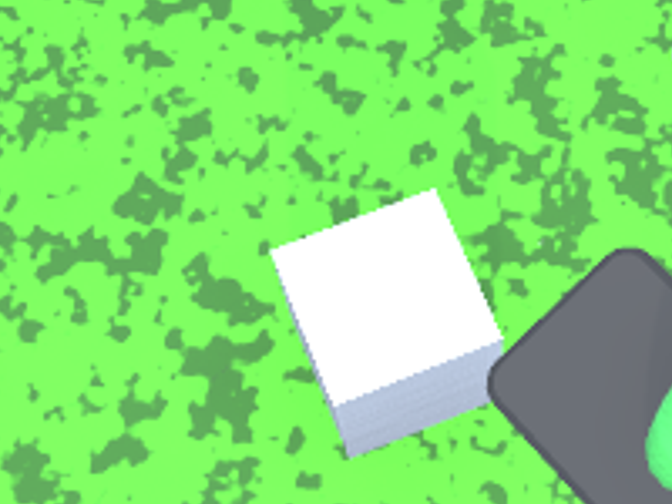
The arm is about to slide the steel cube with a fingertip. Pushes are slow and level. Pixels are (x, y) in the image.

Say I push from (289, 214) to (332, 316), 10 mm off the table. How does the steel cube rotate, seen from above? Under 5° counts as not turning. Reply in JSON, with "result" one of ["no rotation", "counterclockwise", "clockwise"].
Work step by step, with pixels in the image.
In the image, it goes mostly down.
The center of mass is at (390, 326). Projected to the push's height, it's at (393, 343).
The push's line passes left of the center of mass.
Pushing down, left of the center of mass, turns it counterclockwise.
Answer: {"result": "counterclockwise"}
